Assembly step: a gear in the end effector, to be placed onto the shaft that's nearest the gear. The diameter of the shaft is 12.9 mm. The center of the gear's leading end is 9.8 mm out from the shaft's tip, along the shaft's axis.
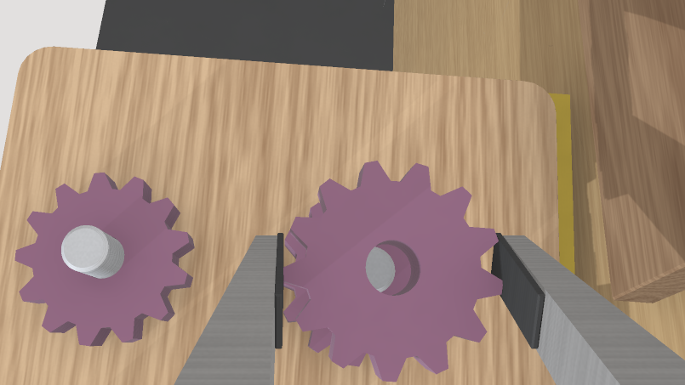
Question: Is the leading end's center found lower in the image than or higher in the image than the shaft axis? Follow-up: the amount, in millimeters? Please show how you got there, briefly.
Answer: Leading end at (385, 269), shaft at (372, 269)
Gap along the axis ≈ 9.8 mm
Pushed straight on, it lands at (380, 273)
Its miss has a component of 3.8 px down in the image
Scale that way ≈ 3.69 px/mm
Offset = 3.8 / 3.69 = 1.0 mm
Answer: Lower, 1.0 mm
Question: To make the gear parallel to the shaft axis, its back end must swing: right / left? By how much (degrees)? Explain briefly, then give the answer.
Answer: Leading end at (385, 269)
10 mm back along its center line: (391, 268)
If it were straight, that would be at (391, 265)
The difference has a component of 0.5 px left
At about 4.09 px/mm, that's 0.5 / 4.09 = 0.1 mm
Its back end leans asin(0.1 / 10) = 1° that way, so its leading end points right
Answer: Right, 1°
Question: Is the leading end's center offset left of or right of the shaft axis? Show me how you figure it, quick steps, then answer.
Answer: Leading end at (385, 269), shaft at (372, 269)
Gap along the axis ≈ 9.8 mm
Pushed straight on, it lands at (380, 273)
Its miss has a component of 8.1 px right
Scale that way ≈ 3.66 px/mm
Offset = 8.1 / 3.66 = 2.2 mm
Answer: Right
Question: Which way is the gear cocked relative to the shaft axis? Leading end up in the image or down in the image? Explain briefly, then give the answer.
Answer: Leading end at (385, 269)
10 mm back along its center line: (391, 268)
If it were straight, that would be at (391, 265)
The difference has a component of 2.5 px down in the image
At about 4.11 px/mm, that's 2.5 / 4.11 = 0.6 mm
Its back end leans asin(0.6 / 10) = 3° that way, so its leading end points up in the image
Answer: Up
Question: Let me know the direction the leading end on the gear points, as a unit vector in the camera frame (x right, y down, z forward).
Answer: [0.00, 0.18, 0.98]
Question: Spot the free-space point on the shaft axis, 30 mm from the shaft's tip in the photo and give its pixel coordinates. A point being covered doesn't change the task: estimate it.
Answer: (388, 256)
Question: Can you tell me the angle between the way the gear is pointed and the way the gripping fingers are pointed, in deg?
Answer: 29°
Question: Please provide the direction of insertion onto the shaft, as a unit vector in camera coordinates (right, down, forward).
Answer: [-0.01, 0.24, 0.97]
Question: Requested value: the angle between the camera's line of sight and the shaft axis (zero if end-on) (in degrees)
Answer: 9°
